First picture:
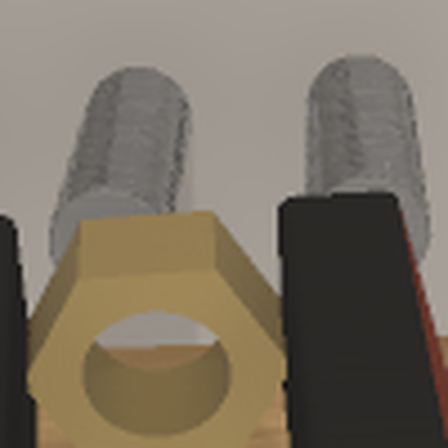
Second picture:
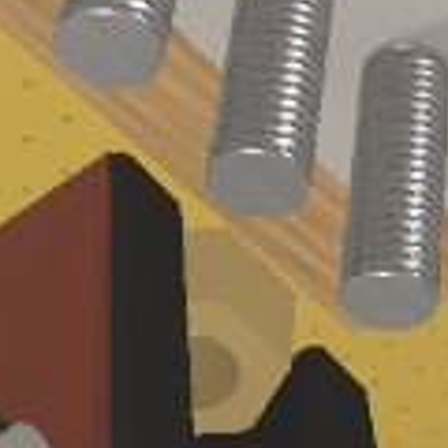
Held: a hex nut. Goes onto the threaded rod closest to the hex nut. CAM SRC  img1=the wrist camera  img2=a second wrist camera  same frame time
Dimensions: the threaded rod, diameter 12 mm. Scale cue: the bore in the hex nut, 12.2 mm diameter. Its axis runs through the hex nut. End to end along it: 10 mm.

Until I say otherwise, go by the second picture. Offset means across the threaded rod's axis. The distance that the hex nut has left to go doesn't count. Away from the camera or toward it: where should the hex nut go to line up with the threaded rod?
Away from it
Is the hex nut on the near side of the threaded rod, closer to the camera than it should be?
Yes
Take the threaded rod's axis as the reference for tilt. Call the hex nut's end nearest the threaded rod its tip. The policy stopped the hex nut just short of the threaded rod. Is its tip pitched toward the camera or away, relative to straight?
Its tip is pitched away from the camera.
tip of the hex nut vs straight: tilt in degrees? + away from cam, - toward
+8°
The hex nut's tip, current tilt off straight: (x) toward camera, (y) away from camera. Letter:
y
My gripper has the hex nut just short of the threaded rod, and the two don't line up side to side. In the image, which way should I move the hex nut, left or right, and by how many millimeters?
Right, 5.4 mm
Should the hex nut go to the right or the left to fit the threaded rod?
It should go to the right.
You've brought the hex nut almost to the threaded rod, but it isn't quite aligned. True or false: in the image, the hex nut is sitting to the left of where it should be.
True
